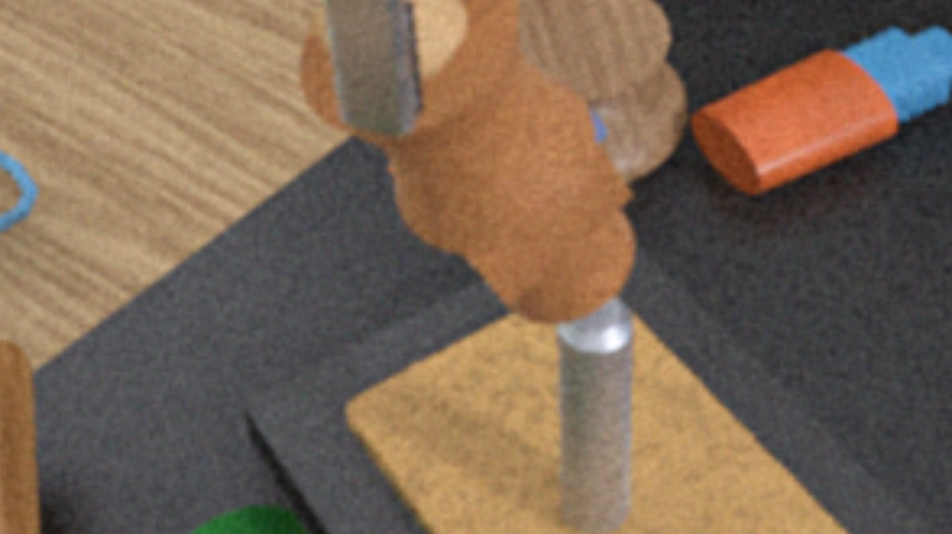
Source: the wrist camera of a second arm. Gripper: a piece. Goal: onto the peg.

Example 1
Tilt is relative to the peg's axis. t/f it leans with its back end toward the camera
true
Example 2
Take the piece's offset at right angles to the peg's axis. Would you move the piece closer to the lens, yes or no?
Yes
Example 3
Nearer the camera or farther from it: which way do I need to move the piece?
Nearer the camera.
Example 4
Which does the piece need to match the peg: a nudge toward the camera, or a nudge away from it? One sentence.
It needs a nudge toward the camera.
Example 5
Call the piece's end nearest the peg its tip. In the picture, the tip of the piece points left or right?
right
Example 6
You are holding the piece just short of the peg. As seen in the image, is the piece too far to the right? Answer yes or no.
No
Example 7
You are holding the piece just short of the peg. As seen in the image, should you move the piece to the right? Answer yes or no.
Yes
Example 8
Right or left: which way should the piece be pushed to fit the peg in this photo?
It should be pushed to the right.
